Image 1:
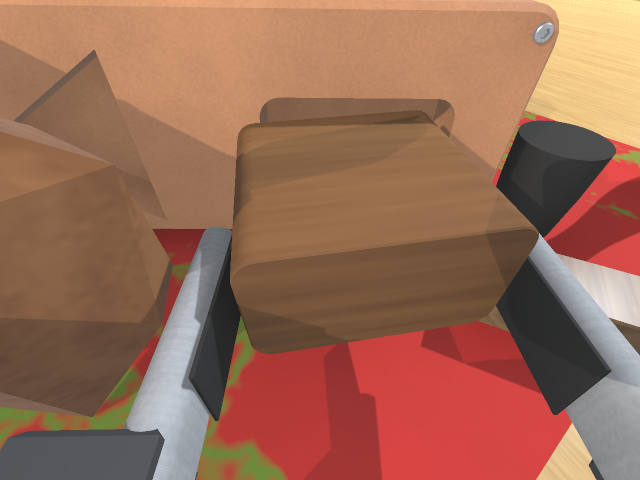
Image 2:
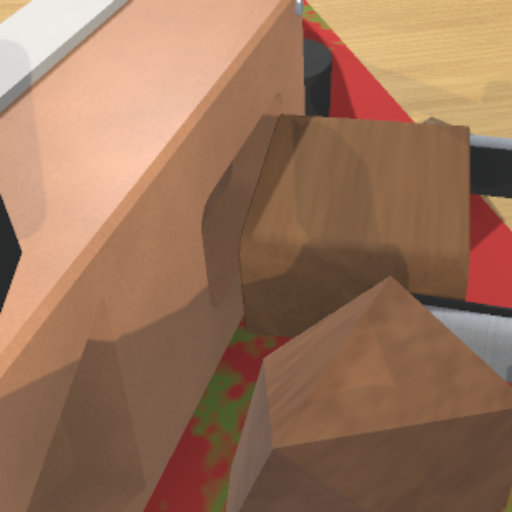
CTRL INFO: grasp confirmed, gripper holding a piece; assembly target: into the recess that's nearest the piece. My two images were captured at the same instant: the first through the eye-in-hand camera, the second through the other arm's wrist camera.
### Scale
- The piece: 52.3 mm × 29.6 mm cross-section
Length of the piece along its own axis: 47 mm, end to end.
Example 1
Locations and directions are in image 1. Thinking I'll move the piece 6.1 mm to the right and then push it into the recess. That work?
No. Tilt the piece's tail end 8 degrees to the left, pivoting on its leading end. Then make that move, and push it straight in.
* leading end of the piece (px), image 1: (335, 166)
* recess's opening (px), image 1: (354, 152)
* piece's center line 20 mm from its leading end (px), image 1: (350, 208)
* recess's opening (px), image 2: (249, 195)
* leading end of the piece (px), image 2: (265, 217)
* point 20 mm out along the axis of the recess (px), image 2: (327, 209)
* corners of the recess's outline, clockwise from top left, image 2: (282, 85), (286, 184), (212, 320), (199, 211)
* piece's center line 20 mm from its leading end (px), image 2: (347, 224)
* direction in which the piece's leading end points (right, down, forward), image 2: [-0.99, -0.07, 0.11]
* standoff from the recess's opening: 6.1 mm
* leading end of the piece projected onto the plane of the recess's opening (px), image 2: (240, 213)
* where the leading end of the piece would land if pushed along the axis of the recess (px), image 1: (334, 155)

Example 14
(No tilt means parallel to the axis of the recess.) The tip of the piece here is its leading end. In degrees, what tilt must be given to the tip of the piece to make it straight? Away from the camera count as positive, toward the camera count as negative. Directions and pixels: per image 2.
+7°
